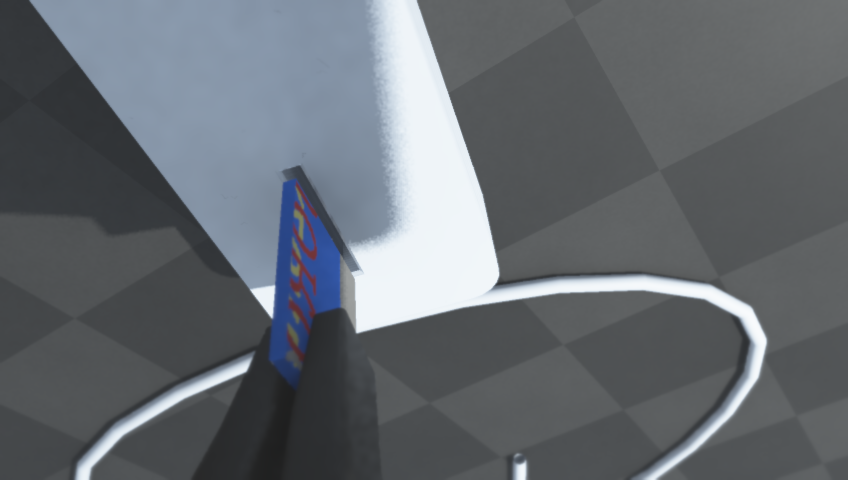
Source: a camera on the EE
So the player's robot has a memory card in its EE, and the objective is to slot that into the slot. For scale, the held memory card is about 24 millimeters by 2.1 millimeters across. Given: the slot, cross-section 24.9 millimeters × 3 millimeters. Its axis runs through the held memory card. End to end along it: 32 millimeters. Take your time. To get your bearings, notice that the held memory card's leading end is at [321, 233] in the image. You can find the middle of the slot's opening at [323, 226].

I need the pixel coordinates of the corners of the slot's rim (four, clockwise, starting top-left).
[281, 173], [299, 167], [359, 272], [343, 277]
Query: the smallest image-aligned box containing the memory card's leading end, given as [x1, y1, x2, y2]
[282, 177, 355, 281]
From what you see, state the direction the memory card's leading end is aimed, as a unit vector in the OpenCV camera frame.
[-0.09, -0.70, 0.70]
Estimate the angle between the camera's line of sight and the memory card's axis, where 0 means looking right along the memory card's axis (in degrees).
44.5
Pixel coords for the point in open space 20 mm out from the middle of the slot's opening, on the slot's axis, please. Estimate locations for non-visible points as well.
[321, 325]
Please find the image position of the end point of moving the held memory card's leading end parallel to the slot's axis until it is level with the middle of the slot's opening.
[321, 226]
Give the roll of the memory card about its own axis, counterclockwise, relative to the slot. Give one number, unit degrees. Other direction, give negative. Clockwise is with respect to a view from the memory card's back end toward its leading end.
0.0
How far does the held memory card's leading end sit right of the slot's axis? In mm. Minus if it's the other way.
-0.2
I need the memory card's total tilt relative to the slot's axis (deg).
0.1
